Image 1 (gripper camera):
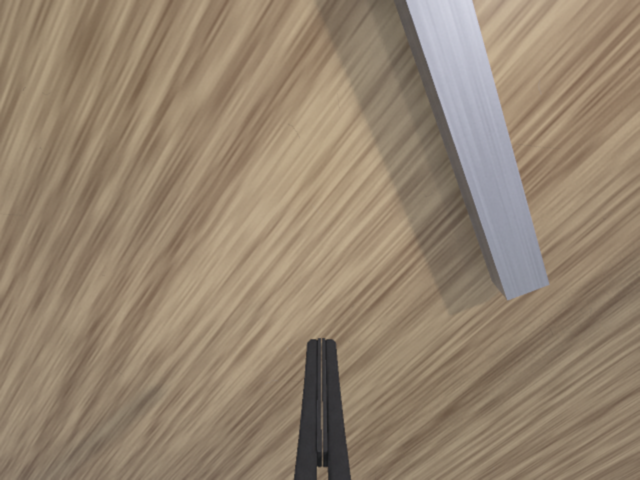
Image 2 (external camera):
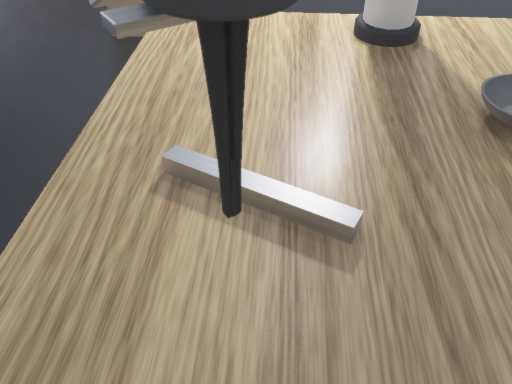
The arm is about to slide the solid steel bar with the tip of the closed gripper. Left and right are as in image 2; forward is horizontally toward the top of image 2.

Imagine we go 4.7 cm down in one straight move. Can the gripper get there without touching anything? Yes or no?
Yes
